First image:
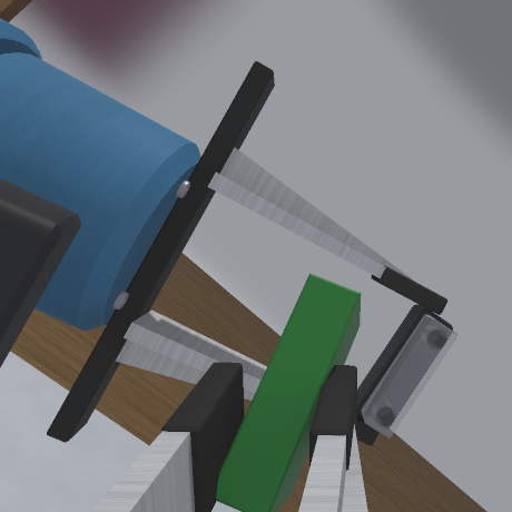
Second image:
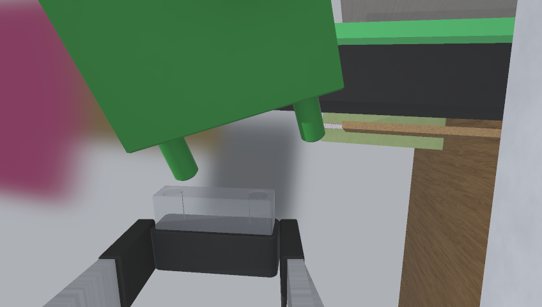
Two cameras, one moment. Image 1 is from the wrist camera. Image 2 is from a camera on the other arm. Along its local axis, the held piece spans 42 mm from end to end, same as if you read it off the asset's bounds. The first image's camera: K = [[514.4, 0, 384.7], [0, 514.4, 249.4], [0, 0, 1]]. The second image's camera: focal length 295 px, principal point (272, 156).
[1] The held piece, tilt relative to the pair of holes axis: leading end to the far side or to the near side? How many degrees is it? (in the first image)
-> 20° to the far side

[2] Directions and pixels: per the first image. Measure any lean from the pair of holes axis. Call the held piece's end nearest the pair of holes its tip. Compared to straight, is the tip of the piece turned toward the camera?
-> No

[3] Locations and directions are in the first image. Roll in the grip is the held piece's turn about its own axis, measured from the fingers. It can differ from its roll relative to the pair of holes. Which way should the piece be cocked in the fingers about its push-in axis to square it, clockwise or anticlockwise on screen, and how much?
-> anticlockwise, 20°

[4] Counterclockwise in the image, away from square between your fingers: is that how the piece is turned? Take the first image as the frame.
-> No

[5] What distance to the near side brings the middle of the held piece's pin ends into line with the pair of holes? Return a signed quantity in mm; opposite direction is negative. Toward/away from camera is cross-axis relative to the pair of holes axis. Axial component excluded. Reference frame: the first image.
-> -10

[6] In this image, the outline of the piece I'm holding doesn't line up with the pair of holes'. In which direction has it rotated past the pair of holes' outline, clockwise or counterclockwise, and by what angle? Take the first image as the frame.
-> Counterclockwise, 12°.

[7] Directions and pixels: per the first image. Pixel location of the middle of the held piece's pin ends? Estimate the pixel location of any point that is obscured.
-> (310, 400)

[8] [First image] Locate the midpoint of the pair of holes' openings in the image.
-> (411, 378)

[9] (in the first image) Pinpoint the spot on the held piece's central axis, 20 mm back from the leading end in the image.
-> (302, 395)

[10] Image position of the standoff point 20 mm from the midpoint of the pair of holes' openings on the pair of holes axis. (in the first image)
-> (427, 399)

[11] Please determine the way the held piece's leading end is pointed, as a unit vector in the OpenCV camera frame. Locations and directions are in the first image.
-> [-0.05, 0.32, 0.95]

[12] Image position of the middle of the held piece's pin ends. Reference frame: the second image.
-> (250, 156)

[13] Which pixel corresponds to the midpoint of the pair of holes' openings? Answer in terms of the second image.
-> (214, 192)

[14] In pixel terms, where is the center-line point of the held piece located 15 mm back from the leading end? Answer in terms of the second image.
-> (225, 84)

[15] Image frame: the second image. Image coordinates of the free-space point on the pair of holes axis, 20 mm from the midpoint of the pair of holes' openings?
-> (210, 125)

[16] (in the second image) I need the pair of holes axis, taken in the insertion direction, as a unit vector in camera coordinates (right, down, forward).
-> [0.01, 0.96, 0.28]

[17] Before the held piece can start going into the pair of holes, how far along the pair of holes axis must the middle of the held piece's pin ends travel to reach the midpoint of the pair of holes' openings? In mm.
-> 18 mm

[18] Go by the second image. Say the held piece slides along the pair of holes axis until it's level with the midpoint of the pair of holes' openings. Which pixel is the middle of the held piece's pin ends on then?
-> (252, 237)

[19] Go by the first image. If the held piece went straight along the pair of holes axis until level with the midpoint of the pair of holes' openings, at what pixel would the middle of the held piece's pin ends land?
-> (311, 380)
